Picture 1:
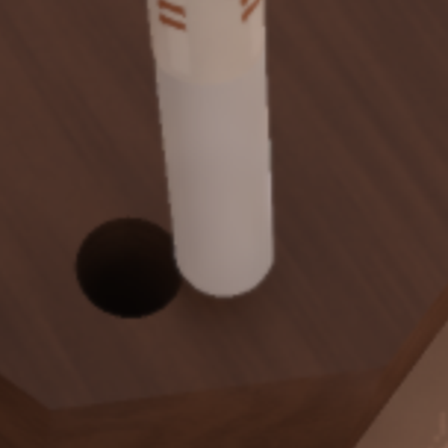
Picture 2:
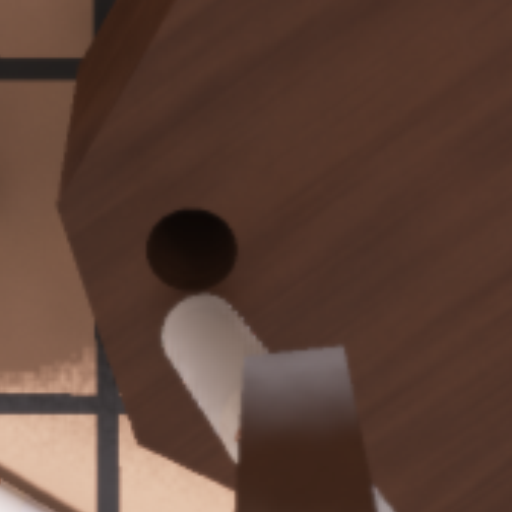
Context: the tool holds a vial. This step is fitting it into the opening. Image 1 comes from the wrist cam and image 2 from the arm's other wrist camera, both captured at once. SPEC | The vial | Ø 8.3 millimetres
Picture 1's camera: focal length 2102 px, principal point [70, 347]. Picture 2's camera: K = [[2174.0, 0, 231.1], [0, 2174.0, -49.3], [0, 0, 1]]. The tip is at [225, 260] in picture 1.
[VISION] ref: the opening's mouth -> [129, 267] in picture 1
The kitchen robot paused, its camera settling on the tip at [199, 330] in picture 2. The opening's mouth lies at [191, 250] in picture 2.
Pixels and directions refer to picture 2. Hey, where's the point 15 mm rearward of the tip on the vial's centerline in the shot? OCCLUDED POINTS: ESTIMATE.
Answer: [233, 378]
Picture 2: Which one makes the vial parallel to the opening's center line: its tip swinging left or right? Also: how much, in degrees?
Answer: right, 13°
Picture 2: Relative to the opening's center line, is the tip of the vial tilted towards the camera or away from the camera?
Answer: away
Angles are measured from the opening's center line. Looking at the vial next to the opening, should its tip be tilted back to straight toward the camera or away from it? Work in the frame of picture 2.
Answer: Its tip should be tilted back toward the camera.
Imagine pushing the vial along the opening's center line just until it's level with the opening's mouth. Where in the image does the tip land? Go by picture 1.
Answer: [222, 271]
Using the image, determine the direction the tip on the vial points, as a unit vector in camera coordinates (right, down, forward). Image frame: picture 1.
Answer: [0.11, 0.56, 0.82]
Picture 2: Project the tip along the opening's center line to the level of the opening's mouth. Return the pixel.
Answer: [199, 319]
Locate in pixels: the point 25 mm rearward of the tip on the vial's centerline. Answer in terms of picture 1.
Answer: [210, 62]
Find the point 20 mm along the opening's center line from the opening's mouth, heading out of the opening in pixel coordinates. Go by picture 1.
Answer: [145, 168]
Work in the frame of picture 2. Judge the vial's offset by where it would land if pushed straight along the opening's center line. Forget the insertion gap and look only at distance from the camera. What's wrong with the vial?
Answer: Too far from the camera.
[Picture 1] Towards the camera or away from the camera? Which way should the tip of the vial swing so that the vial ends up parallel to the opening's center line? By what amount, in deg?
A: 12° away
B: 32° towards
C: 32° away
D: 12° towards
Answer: A
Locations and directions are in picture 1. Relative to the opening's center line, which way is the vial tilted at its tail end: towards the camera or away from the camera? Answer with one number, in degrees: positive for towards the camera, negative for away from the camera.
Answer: -12
